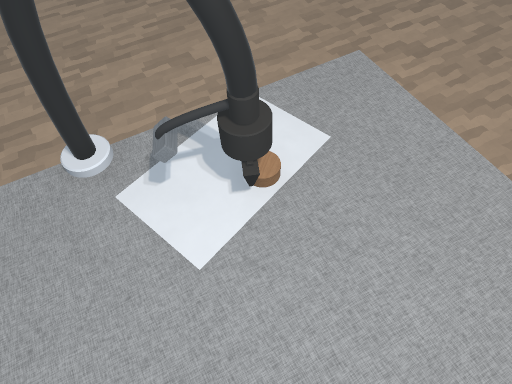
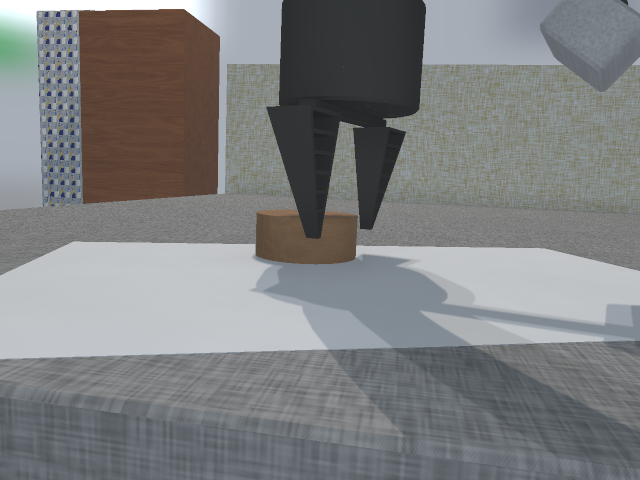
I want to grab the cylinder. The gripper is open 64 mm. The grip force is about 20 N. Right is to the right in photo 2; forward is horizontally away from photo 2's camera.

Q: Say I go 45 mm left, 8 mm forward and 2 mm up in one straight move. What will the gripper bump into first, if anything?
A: The cylinder
